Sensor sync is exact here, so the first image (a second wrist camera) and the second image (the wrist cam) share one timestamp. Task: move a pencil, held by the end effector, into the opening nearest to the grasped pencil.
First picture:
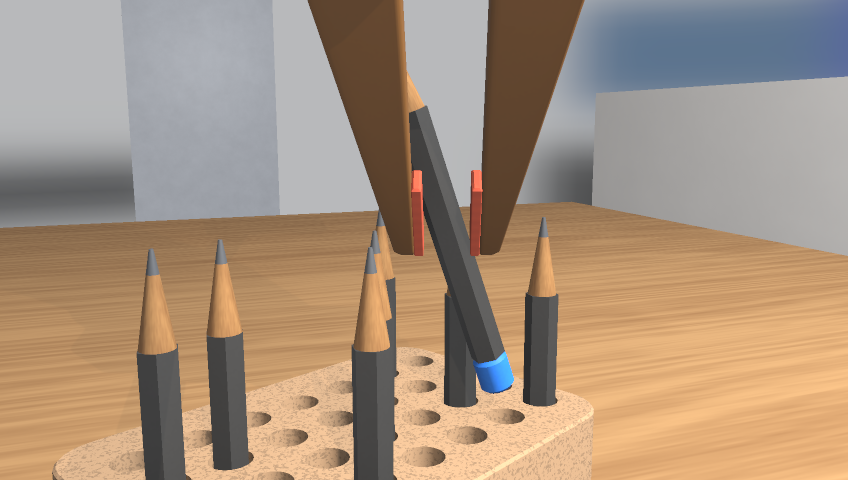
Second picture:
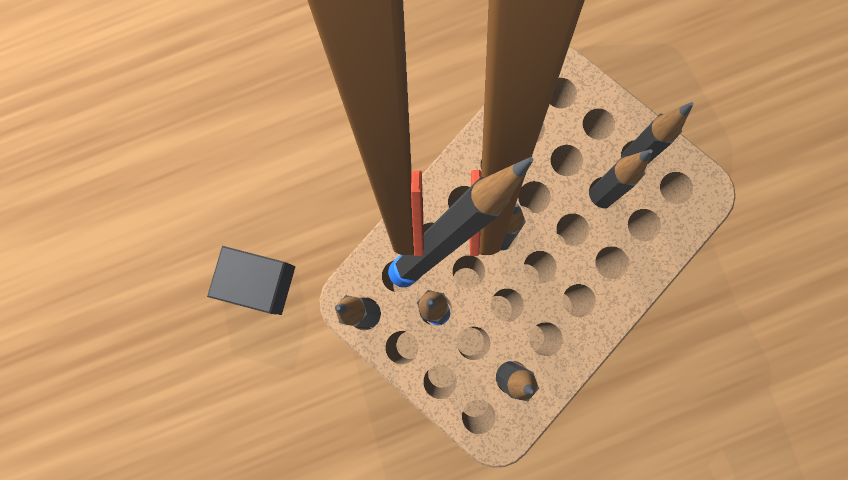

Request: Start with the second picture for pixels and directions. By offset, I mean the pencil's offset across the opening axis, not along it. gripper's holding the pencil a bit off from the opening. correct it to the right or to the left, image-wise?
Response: to the left
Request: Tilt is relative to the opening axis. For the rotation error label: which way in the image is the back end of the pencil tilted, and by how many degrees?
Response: Right, 18°
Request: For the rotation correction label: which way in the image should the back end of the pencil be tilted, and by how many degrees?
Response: Left, 18°
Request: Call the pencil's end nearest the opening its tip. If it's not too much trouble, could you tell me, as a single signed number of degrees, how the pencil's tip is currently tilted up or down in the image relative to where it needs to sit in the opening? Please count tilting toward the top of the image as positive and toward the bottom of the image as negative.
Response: -8°
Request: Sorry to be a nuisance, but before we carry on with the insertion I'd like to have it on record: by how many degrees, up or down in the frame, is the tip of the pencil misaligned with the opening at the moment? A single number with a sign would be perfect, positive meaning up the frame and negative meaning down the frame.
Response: -8°
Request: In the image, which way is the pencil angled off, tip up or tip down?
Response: Tip down
